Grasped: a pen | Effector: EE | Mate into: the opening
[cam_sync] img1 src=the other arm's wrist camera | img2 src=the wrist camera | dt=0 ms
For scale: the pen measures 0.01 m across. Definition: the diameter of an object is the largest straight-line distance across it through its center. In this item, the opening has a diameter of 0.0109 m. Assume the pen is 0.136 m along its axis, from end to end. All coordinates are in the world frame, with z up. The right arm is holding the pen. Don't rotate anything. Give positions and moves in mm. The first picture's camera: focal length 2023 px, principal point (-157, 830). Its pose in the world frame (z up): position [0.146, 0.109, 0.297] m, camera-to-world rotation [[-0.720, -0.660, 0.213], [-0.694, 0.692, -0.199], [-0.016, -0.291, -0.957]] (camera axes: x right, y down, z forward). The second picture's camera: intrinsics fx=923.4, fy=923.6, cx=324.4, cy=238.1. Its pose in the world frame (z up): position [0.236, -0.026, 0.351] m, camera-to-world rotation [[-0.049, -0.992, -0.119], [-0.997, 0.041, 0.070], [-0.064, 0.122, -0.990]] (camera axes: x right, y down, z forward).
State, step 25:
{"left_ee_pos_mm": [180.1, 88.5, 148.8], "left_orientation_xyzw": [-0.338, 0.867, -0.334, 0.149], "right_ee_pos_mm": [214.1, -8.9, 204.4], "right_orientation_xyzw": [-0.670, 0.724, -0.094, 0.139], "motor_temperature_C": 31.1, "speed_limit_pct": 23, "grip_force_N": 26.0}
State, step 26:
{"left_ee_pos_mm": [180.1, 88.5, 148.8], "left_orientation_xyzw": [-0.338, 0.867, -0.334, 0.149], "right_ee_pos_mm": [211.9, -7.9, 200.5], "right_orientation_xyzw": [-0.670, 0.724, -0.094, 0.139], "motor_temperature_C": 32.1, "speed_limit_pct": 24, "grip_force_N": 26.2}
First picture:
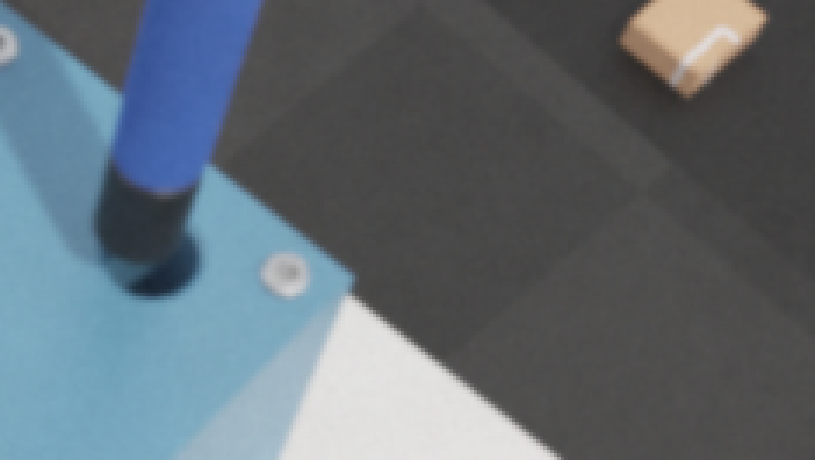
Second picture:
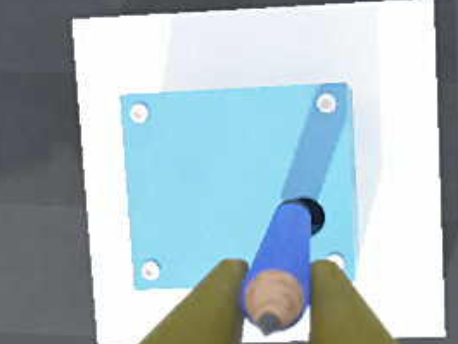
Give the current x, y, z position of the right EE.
[211.9, -7.9, 200.5]
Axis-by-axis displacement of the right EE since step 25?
[-2.2, 1.0, -3.9]
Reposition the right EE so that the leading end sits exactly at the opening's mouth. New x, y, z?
[211.1, -10.7, 194.1]
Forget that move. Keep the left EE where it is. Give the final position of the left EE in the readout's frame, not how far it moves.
[180.1, 88.5, 148.8]
